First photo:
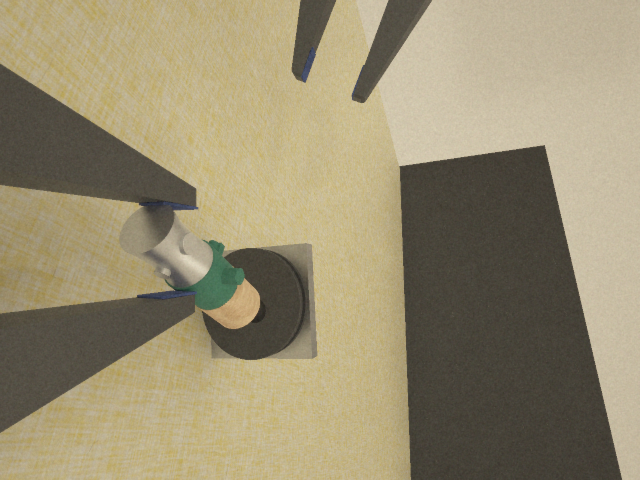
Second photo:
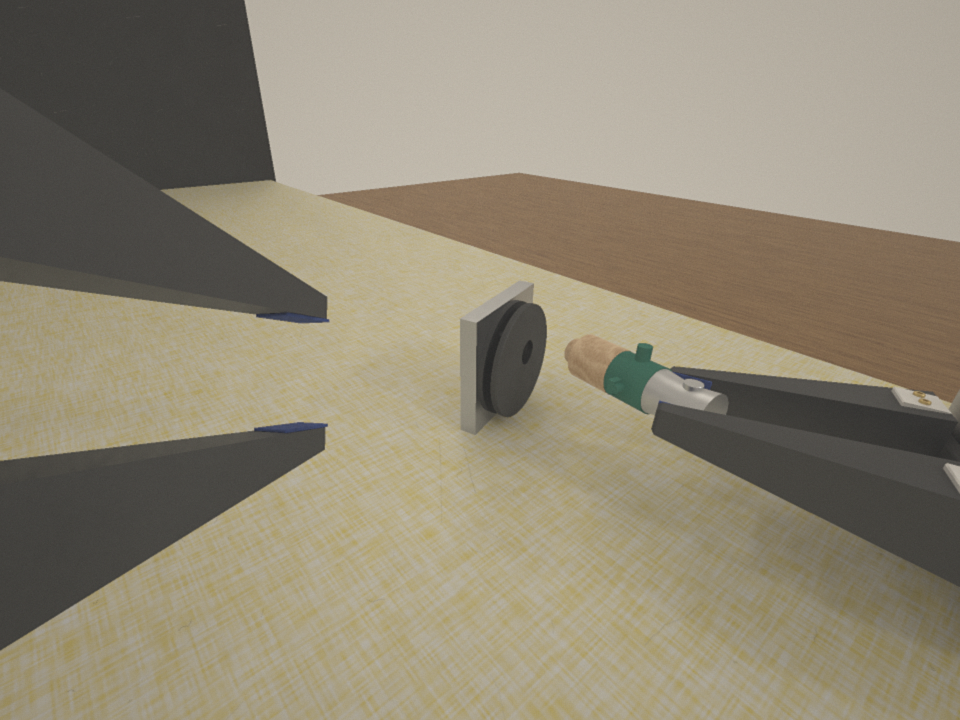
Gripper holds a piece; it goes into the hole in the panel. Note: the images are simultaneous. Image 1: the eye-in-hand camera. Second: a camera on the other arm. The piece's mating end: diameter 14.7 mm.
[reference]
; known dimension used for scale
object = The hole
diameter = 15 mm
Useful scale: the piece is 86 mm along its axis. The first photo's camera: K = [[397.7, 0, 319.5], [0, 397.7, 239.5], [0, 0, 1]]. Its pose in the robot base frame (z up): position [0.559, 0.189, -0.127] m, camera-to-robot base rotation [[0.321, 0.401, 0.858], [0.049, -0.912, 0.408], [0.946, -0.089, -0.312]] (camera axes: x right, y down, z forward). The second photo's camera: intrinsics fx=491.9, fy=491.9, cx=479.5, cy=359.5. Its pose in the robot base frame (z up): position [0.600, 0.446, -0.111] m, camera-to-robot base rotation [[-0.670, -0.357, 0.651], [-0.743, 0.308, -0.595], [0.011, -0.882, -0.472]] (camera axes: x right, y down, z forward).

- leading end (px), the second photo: (573, 350)
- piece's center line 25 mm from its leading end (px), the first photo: (223, 293)
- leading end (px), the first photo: (245, 312)
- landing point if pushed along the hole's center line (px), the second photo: (527, 339)
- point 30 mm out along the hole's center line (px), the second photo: (575, 364)
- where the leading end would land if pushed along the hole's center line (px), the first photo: (268, 308)

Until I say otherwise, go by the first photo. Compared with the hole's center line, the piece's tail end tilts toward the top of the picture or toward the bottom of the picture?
up

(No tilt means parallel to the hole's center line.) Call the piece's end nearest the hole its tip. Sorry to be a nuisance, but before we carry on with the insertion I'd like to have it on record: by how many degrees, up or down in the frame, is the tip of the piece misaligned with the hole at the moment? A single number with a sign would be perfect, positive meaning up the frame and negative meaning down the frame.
-25°

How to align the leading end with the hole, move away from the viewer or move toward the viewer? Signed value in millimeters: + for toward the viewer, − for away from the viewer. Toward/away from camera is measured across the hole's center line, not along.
-9.3
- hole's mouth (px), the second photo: (527, 352)
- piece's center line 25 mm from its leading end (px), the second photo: (606, 366)
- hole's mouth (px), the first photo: (254, 310)
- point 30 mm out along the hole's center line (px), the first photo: (228, 314)

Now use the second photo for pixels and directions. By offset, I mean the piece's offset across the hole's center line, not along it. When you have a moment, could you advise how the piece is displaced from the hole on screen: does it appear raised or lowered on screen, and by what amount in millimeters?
Raised, 7.8 mm

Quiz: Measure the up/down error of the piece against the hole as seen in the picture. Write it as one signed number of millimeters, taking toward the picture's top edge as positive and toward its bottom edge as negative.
+7.8 mm
